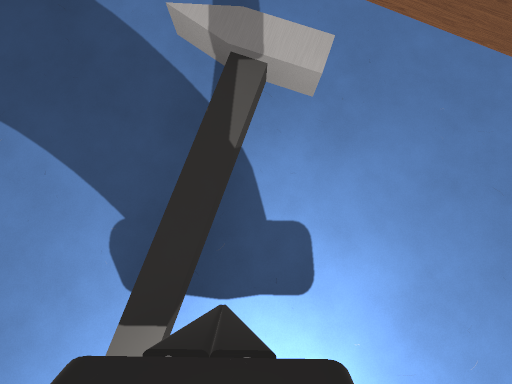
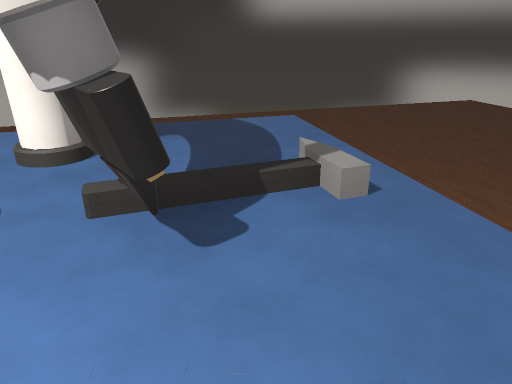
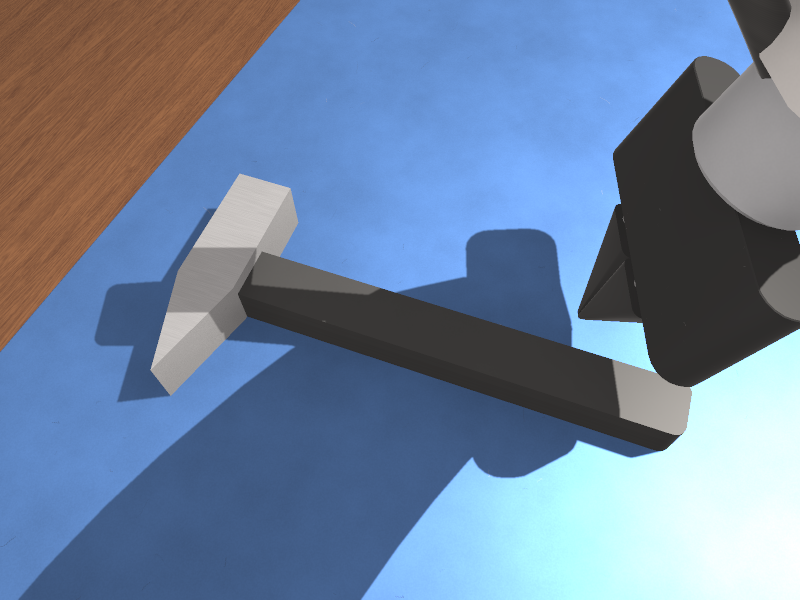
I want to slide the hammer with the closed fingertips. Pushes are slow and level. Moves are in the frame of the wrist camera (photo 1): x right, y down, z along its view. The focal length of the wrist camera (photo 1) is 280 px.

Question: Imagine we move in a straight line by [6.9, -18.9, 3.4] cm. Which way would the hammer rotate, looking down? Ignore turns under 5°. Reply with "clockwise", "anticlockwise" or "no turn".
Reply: anticlockwise

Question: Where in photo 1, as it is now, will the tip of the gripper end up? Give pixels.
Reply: [317, 41]

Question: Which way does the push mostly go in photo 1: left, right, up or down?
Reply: up

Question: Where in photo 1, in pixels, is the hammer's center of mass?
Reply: [254, 64]

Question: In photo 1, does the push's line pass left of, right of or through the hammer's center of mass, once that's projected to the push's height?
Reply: Right of it

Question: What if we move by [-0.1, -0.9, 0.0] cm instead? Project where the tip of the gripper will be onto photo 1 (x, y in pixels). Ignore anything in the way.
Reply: [221, 293]

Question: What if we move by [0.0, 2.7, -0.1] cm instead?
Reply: [222, 348]
